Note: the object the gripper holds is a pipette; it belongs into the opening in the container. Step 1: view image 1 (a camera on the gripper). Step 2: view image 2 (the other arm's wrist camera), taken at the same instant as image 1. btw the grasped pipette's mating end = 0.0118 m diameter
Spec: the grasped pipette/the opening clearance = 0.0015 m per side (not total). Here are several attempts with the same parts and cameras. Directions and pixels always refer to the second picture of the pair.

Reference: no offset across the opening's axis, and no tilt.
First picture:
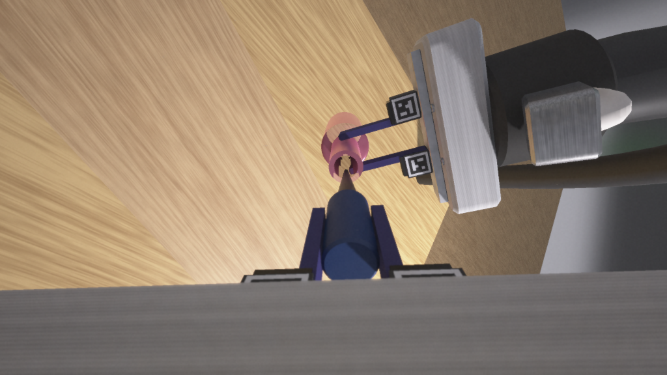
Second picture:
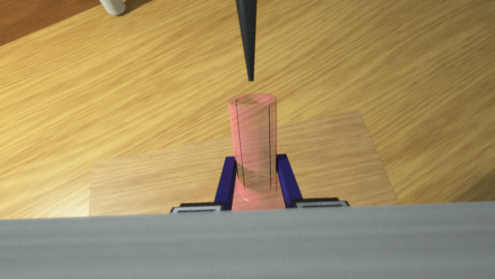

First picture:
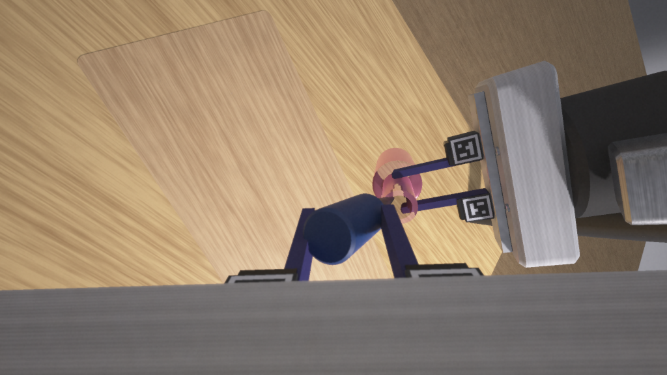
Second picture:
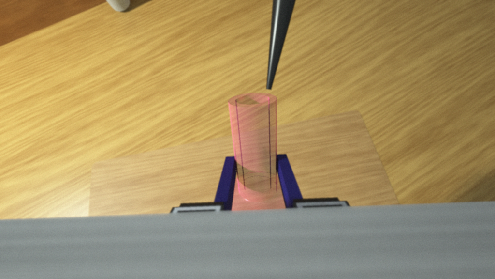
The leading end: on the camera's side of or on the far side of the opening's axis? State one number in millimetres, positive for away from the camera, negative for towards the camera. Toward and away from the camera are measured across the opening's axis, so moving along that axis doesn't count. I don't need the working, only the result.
+2.7
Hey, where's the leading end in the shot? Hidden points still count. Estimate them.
(268, 89)
